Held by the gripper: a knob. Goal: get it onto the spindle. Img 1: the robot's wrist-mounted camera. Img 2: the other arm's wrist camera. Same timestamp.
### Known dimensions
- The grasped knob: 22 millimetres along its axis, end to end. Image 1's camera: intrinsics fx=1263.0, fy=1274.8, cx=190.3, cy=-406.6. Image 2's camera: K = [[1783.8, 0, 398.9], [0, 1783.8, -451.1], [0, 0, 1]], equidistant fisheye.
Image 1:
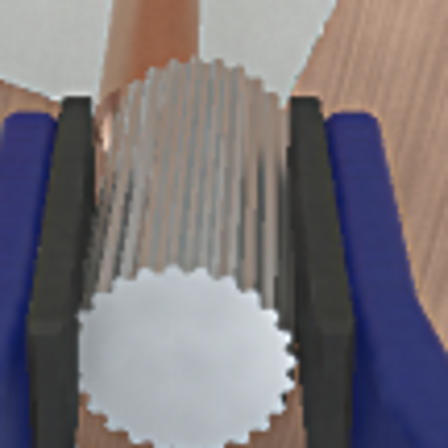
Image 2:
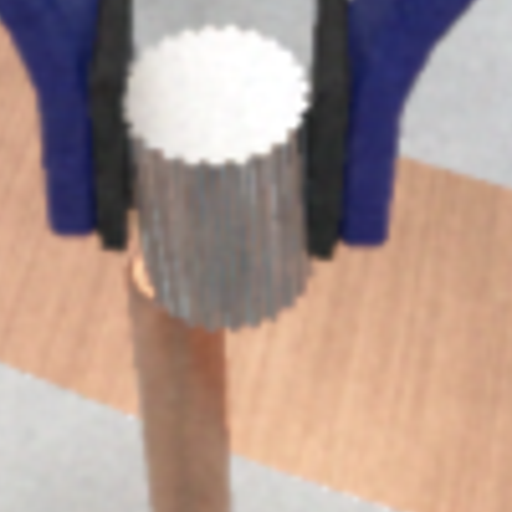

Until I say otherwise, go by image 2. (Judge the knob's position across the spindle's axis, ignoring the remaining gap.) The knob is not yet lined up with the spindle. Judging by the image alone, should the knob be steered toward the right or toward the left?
Toward the left
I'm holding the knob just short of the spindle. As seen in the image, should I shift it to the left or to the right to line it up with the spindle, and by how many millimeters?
To the left, 4.7 mm
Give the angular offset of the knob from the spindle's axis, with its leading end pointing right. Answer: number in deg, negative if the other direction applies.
3
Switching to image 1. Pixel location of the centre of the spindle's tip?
x=144, y=133
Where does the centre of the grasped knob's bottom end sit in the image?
x=202, y=136
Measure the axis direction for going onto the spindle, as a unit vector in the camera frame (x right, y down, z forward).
[0.03, -0.25, 0.97]
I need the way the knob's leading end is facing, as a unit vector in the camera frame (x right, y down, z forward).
[0.07, -0.24, 0.97]
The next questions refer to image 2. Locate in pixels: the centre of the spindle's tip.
x=174, y=268
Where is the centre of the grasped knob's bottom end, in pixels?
x=229, y=265
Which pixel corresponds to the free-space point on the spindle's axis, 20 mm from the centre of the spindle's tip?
x=164, y=113
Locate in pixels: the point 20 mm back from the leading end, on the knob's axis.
x=213, y=108
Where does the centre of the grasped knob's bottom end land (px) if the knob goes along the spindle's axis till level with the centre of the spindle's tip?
x=229, y=268
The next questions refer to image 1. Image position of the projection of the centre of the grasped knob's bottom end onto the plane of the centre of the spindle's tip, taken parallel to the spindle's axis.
x=202, y=132
